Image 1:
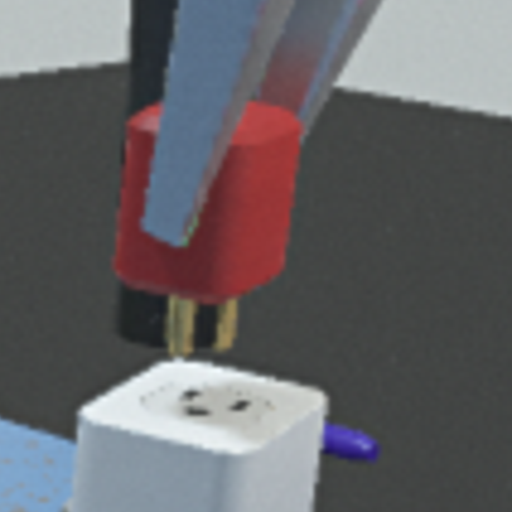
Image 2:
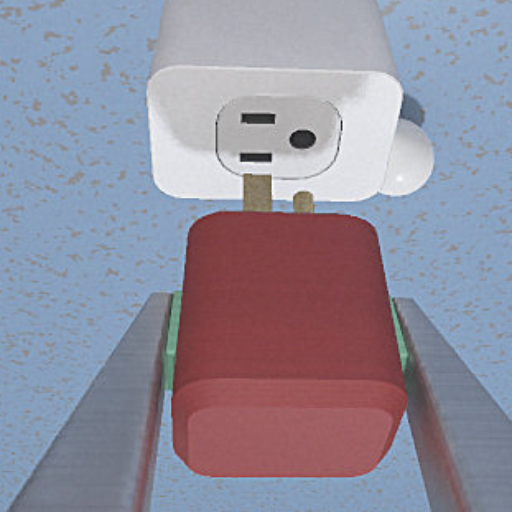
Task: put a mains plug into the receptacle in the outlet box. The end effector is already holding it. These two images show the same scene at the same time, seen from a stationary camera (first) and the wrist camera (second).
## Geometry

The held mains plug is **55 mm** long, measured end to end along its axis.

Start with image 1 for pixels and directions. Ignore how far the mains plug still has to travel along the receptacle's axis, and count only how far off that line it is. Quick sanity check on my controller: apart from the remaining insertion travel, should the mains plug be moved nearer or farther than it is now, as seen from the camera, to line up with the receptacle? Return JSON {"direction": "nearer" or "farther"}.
{"direction": "nearer"}

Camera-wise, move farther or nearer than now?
Nearer

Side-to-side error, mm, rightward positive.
-5 mm

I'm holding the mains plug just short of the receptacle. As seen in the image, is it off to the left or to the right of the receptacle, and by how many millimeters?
To the left, 5 mm
